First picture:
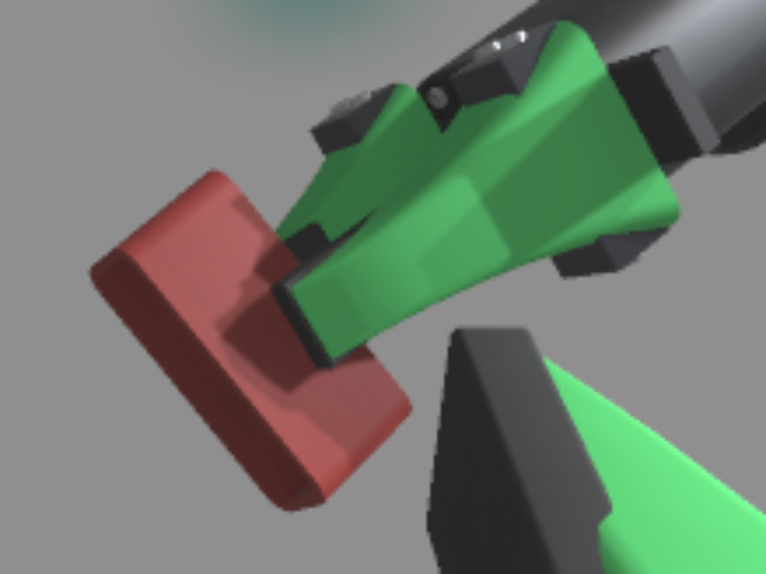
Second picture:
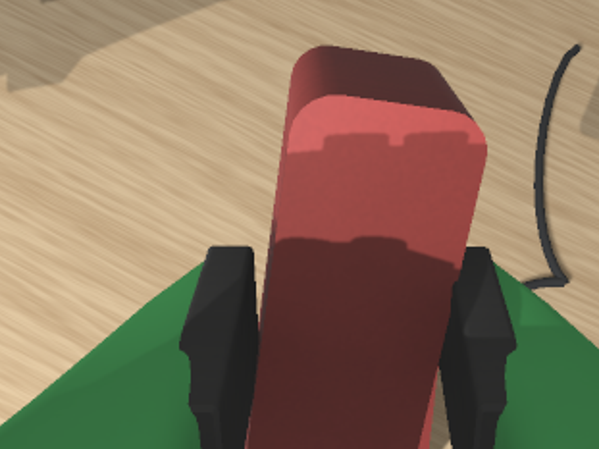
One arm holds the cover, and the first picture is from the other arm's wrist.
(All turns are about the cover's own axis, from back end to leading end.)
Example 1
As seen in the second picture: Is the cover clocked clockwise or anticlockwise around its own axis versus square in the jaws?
clockwise

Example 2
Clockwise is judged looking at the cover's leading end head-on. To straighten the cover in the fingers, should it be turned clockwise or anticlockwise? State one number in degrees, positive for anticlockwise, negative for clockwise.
-8.7
